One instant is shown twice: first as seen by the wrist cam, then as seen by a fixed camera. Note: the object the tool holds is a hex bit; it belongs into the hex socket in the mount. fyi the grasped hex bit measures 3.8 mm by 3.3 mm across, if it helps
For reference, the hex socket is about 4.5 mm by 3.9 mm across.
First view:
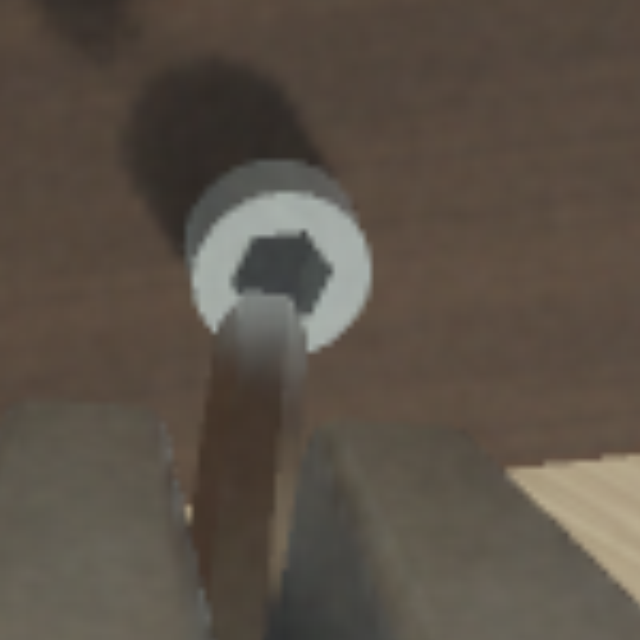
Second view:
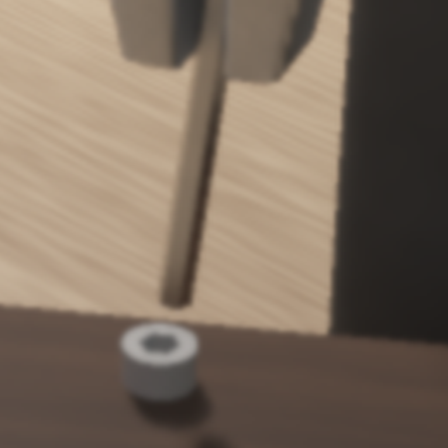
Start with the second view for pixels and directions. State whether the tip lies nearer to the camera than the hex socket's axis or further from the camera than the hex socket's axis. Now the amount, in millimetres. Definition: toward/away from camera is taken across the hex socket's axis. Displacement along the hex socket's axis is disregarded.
0.1 mm further

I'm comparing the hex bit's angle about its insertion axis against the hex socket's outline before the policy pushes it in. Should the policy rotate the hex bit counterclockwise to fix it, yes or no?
Yes.

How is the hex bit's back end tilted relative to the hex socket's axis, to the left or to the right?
Right

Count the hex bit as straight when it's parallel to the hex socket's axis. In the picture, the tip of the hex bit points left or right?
left

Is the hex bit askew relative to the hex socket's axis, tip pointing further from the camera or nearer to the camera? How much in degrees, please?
5° further

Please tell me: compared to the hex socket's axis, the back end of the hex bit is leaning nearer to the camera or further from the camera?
Nearer

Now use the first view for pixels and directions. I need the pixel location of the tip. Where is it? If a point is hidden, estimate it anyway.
(262, 329)

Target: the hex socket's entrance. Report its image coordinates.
(281, 276)

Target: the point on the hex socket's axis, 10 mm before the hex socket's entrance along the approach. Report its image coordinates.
(309, 365)

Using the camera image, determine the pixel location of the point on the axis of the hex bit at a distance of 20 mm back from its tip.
(245, 502)

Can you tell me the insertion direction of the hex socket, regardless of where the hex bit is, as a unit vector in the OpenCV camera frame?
[0.05, -0.47, 0.88]

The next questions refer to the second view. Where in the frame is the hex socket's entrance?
(159, 343)

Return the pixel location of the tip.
(174, 301)

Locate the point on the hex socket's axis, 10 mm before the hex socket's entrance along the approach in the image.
(160, 257)

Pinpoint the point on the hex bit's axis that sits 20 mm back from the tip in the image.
(200, 134)

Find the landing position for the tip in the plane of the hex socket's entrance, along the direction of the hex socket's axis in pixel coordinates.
(173, 343)

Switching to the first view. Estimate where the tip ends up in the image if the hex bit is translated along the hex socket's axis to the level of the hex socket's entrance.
(250, 287)

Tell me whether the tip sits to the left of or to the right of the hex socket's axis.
Left

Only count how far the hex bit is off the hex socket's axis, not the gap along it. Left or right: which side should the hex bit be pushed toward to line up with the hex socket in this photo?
right

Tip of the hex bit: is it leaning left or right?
Right.

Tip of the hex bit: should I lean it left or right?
Left.
